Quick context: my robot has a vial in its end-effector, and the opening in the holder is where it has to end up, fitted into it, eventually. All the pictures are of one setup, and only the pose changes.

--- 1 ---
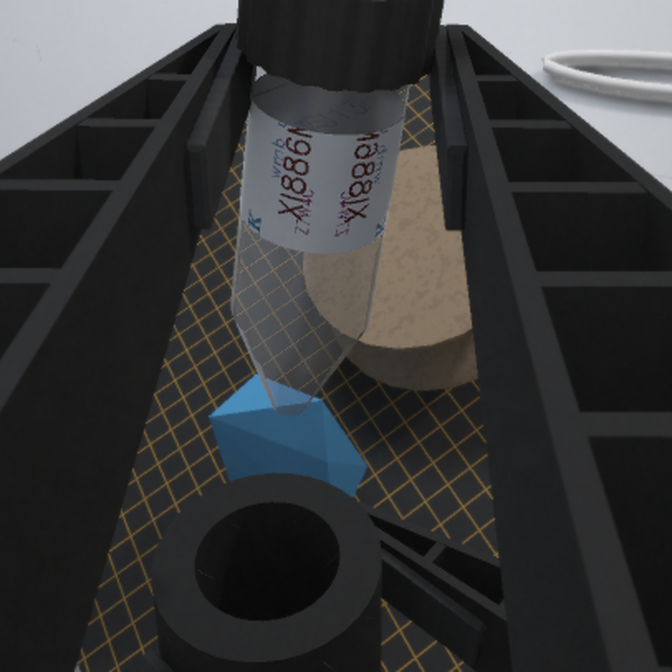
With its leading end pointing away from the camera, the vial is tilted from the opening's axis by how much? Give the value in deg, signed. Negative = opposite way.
+3
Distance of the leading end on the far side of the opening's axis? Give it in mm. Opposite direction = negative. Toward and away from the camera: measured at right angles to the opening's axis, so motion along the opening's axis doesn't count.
+2
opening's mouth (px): [267, 557]

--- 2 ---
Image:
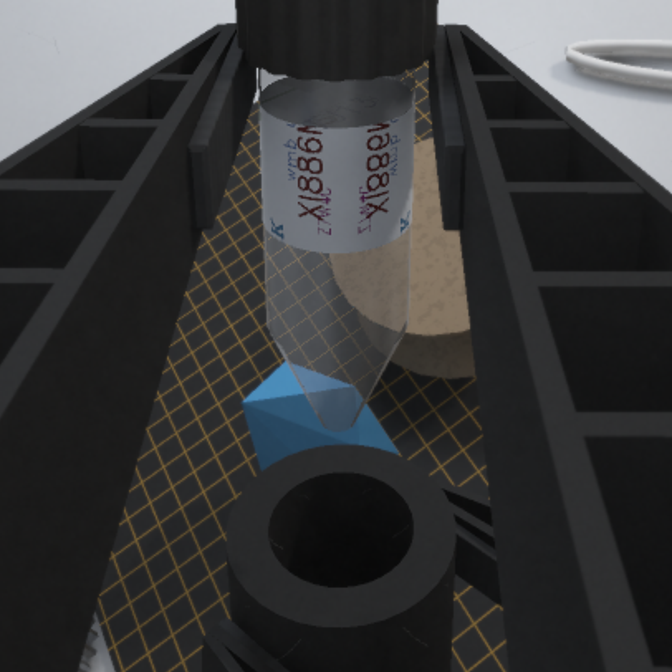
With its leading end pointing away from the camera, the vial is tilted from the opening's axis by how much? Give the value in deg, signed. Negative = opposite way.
-1
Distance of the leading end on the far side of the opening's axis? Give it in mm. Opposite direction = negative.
-2
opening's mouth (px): [341, 526]

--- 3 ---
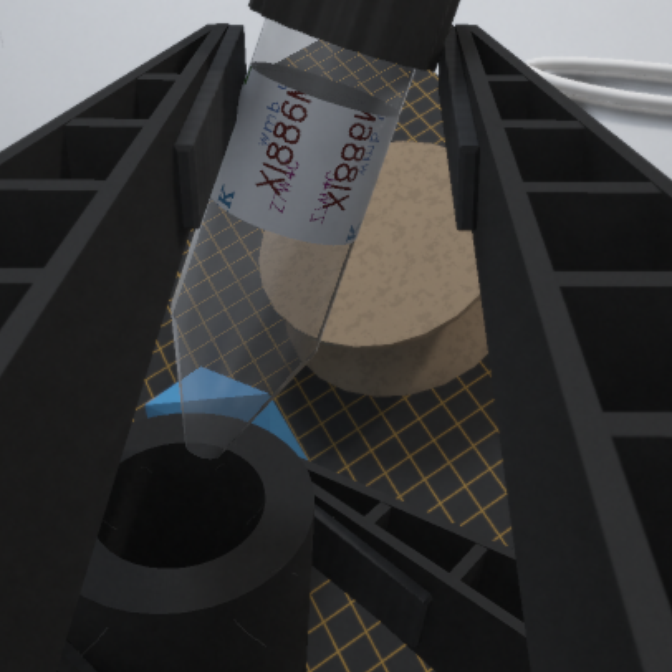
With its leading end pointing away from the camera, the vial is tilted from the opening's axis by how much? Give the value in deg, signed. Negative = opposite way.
-9
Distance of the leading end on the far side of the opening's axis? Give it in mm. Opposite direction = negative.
+2
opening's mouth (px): [179, 500]

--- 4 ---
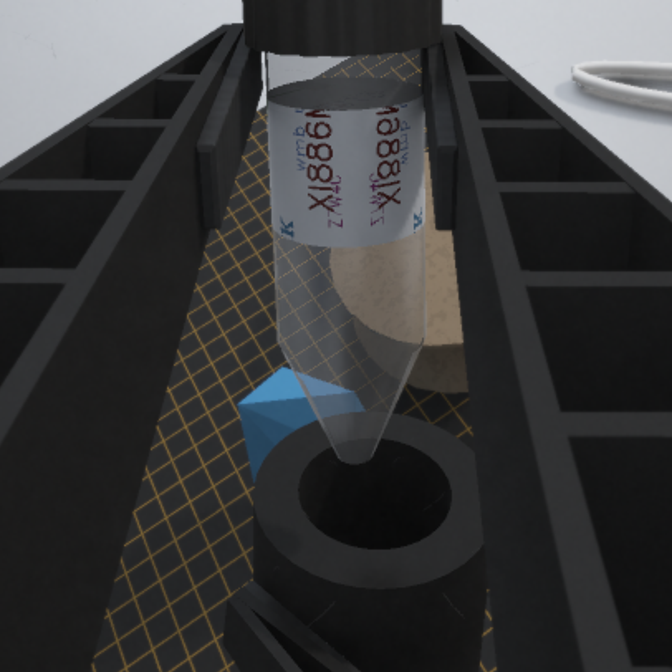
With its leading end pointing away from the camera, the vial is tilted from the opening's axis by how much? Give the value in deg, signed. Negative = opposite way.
-8
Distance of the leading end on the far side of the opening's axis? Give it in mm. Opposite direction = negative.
-7
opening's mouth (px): [375, 489]

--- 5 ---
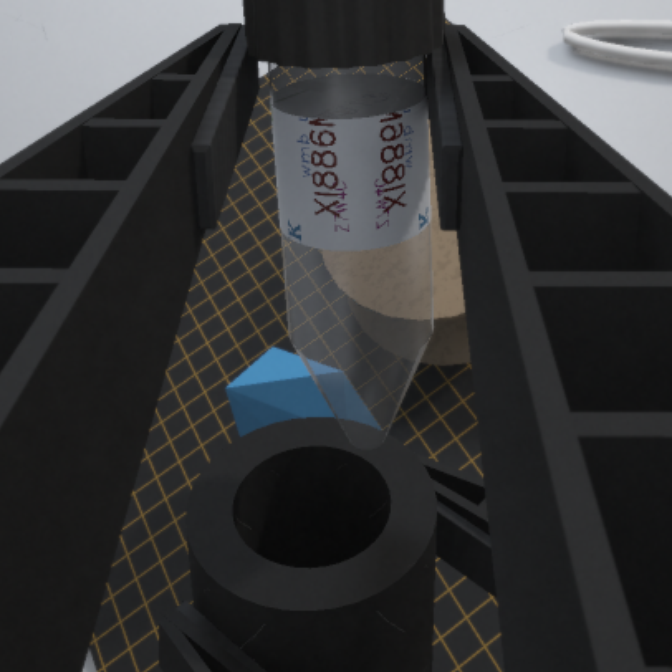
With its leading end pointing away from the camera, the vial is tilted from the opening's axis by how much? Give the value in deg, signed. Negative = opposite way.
-6
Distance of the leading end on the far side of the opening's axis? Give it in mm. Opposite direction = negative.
+1
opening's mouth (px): [312, 502]

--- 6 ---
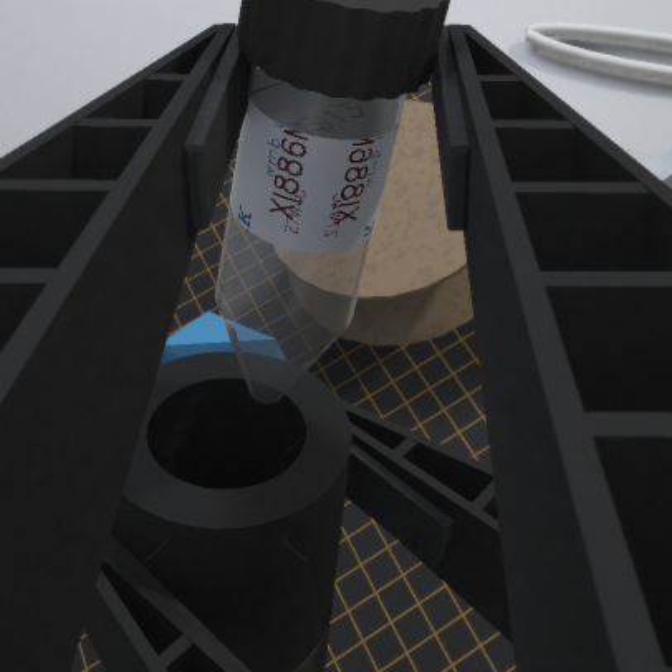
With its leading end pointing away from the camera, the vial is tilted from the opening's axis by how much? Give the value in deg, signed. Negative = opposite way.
+5
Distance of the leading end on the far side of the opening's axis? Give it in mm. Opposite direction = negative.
+7
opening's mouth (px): [227, 429]
